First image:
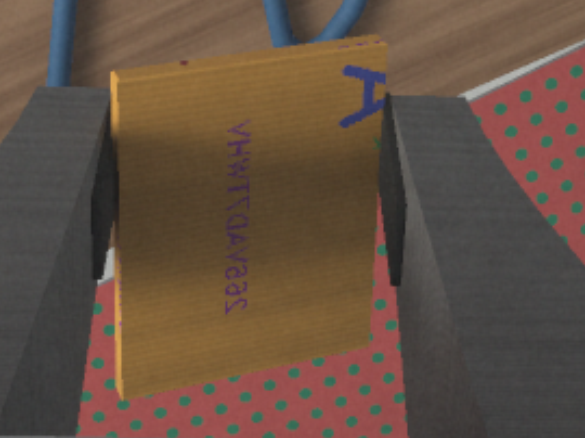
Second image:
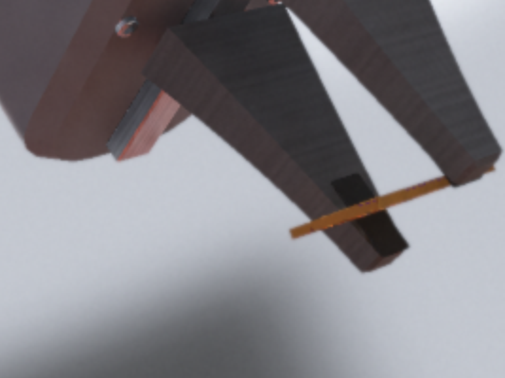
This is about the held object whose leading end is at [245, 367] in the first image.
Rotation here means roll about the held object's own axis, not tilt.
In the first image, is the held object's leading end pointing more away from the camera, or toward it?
Away
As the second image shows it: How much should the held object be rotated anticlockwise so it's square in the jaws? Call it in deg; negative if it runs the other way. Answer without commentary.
20
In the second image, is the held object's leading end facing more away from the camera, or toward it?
Toward
